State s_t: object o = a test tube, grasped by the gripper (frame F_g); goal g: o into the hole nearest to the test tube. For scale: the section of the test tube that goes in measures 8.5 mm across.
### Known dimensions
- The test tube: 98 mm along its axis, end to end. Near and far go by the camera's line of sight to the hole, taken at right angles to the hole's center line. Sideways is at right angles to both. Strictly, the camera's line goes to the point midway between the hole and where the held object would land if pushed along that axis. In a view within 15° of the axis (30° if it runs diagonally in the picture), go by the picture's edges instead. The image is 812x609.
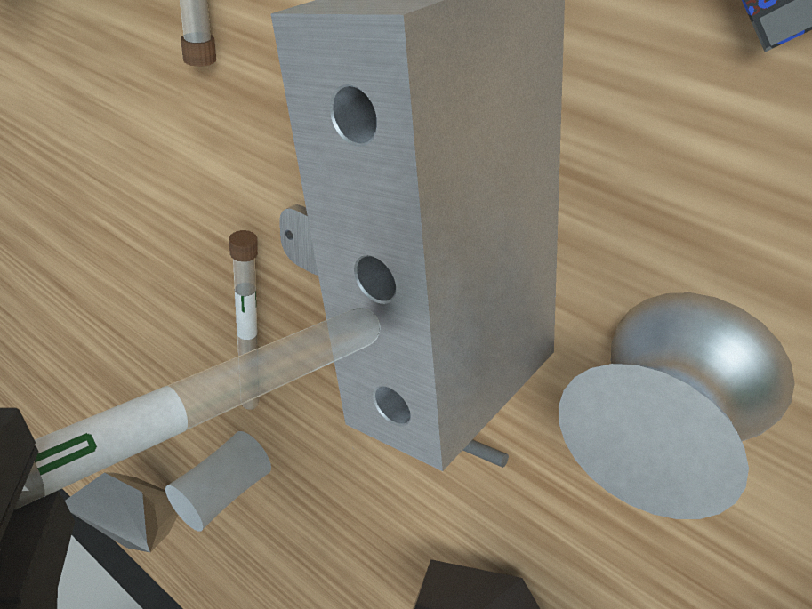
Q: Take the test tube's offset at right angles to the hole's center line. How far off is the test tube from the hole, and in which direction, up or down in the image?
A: 7 mm down

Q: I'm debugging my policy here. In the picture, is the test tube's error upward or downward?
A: Downward

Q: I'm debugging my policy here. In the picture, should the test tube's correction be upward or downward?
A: Upward

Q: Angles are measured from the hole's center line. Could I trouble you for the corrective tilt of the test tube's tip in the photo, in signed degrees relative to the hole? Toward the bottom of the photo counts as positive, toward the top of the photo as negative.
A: -10.8°

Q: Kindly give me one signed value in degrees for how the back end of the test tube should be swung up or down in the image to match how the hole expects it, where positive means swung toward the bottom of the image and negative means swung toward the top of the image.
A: +10.8°

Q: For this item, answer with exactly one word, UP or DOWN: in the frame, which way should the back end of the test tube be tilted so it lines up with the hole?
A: DOWN

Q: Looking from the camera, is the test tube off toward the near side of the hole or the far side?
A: Far side
